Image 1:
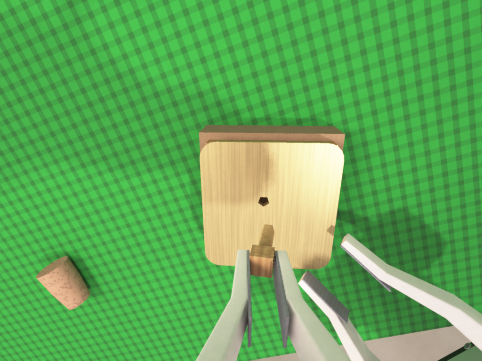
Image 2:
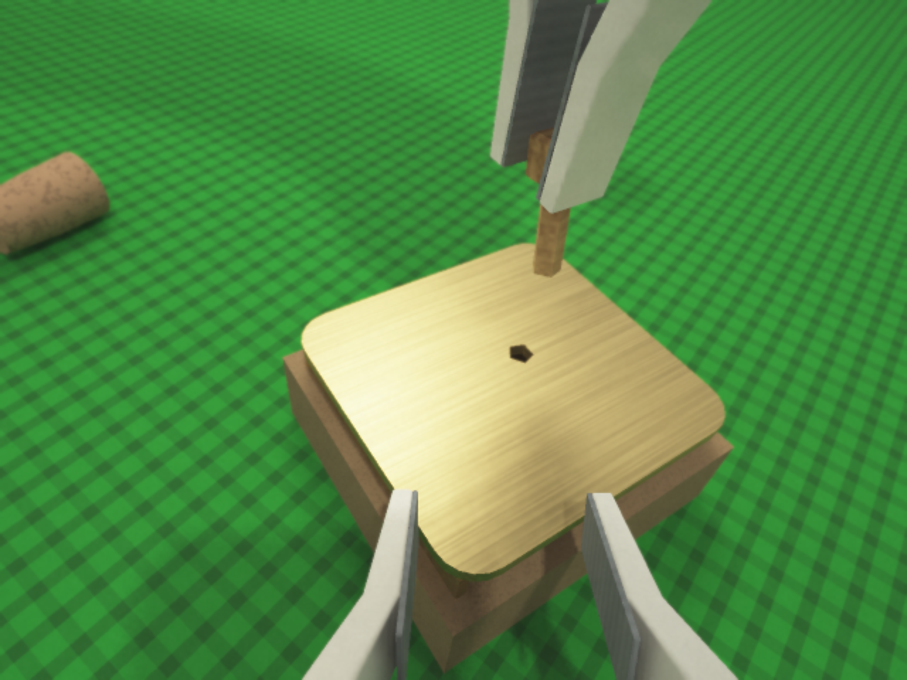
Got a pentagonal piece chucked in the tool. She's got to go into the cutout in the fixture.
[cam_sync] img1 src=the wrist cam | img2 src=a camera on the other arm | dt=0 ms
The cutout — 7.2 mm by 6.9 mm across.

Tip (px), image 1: (268, 229)
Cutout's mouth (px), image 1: (263, 201)
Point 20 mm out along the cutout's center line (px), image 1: (263, 216)
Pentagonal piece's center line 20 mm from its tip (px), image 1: (264, 250)
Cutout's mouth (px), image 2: (520, 353)
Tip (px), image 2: (545, 269)
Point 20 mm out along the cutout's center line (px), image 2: (533, 301)
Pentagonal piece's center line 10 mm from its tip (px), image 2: (550, 233)
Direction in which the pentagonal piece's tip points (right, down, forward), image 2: [-0.02, 0.76, 0.65]
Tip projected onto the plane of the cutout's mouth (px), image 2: (523, 359)
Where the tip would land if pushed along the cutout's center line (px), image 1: (267, 202)
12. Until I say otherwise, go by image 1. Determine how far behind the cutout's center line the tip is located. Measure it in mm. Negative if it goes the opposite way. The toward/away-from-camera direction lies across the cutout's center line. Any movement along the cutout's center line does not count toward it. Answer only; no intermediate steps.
1
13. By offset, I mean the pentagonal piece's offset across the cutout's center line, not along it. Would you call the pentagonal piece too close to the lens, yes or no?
No
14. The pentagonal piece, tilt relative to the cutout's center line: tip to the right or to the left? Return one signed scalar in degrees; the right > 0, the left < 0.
6.9
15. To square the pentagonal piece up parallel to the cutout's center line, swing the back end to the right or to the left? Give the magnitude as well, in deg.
6.9° right
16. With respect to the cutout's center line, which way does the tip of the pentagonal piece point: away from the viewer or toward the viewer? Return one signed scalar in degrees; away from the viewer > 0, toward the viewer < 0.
0.8
